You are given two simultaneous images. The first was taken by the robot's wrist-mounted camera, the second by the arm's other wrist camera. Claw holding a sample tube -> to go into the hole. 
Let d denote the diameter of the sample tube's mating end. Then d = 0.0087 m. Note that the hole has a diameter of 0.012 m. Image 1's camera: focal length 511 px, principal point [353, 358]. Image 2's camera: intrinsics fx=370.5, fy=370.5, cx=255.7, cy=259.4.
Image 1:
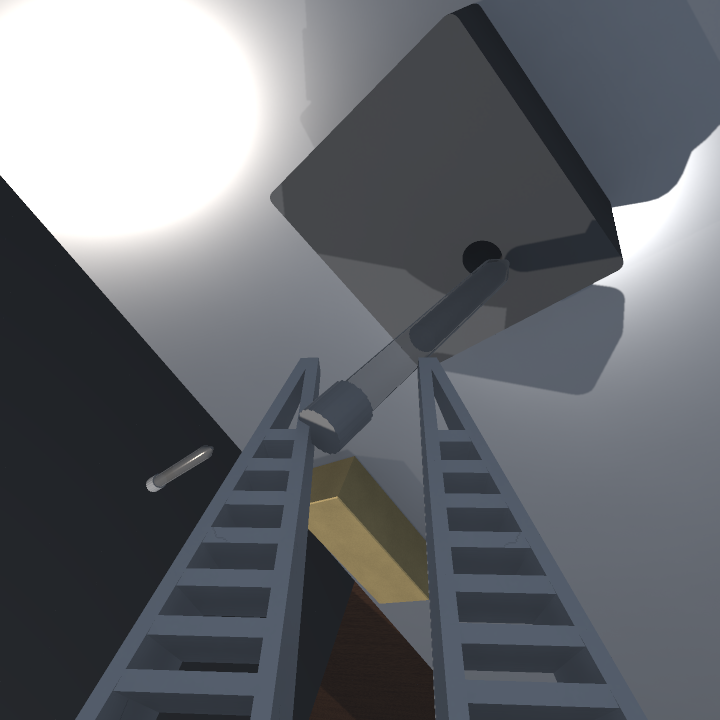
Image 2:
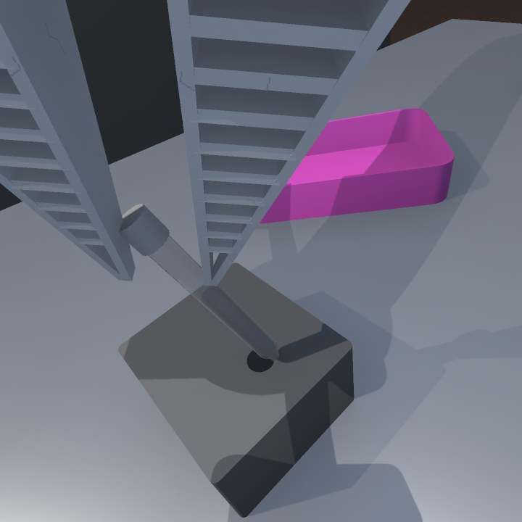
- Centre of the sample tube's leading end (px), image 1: [505, 262]
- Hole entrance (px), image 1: [482, 259]
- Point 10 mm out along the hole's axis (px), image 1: [478, 274]
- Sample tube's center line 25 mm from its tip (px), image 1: [465, 299]
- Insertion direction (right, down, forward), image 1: [0.30, -0.58, 0.76]
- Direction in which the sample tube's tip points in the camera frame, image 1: [0.61, -0.50, 0.61]
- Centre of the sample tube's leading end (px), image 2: [276, 357]
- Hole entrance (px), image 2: [260, 359]
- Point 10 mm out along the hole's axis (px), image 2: [256, 346]
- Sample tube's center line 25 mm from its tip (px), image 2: [244, 326]
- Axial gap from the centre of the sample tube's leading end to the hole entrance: 0.5 mm
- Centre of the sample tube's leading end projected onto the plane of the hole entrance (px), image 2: [277, 358]
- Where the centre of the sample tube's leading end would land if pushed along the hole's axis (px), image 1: [506, 261]
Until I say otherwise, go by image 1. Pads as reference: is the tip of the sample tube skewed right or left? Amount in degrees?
35° right
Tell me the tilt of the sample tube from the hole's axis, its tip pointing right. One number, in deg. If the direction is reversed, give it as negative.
20
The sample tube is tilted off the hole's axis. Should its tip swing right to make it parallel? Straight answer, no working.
No
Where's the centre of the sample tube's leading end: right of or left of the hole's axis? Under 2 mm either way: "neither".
Right
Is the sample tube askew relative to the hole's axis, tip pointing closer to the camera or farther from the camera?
Closer
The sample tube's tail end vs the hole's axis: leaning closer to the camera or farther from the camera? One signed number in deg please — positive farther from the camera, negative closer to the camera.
2
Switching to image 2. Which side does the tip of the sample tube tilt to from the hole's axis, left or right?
Right
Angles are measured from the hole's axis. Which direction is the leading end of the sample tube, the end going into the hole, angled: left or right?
right
